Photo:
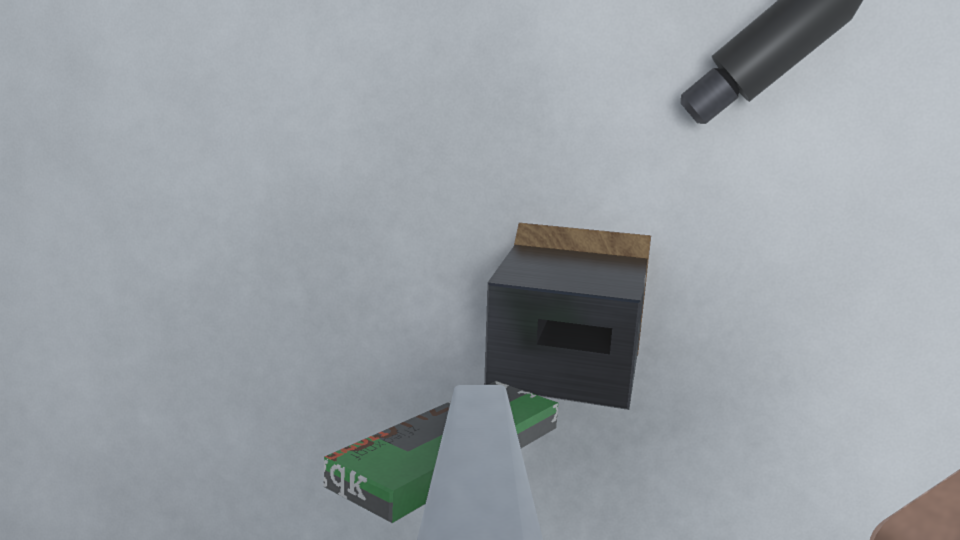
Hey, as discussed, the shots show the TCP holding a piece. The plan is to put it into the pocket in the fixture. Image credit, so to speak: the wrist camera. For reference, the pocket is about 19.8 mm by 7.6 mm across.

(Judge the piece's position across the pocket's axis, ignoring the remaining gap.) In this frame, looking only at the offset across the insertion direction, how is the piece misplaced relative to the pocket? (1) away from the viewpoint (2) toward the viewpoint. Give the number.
1
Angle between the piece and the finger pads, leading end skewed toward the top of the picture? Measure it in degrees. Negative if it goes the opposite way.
-7
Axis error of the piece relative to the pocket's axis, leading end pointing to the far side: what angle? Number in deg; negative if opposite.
0
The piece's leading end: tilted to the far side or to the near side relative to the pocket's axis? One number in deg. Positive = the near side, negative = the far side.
0
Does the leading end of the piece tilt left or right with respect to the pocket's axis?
right
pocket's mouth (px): (573, 336)
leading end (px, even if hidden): (526, 403)
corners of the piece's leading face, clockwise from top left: (498, 382), (557, 403), (555, 425), (496, 403)
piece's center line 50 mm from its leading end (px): (383, 475)
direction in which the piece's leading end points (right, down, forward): [0.61, -0.15, 0.78]
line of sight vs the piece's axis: 39°
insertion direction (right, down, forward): [0.25, -0.32, 0.91]
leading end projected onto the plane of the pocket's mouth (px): (540, 368)
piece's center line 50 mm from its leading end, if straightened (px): (474, 531)
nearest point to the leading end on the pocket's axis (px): (562, 369)
